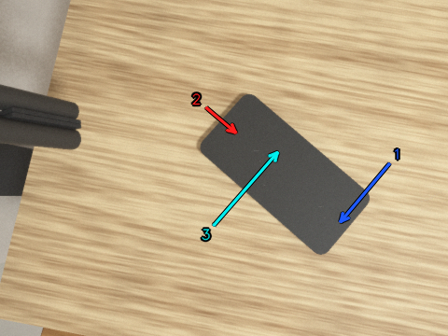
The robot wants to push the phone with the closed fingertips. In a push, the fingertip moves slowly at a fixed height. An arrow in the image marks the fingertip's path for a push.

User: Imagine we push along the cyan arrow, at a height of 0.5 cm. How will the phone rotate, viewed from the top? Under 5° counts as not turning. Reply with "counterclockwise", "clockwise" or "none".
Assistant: clockwise
